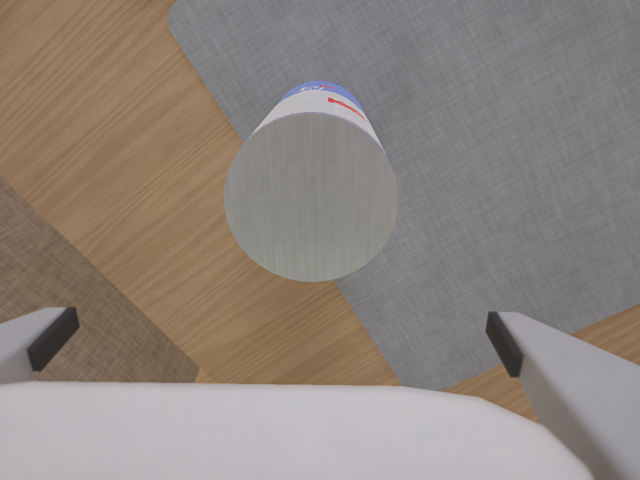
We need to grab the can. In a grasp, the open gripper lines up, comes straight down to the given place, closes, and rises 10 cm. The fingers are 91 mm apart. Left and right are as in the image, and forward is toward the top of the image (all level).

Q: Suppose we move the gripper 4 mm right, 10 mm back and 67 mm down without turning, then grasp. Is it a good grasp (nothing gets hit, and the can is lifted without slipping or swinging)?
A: No
